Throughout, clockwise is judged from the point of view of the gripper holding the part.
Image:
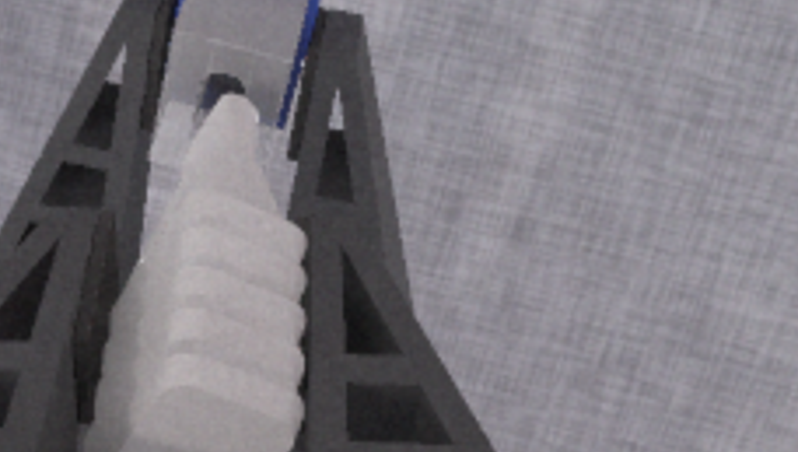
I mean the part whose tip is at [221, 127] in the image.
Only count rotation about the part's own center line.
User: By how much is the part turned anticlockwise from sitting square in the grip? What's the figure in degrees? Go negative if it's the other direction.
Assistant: -27

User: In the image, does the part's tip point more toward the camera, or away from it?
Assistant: away

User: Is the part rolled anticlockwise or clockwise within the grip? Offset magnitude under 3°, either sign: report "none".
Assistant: clockwise
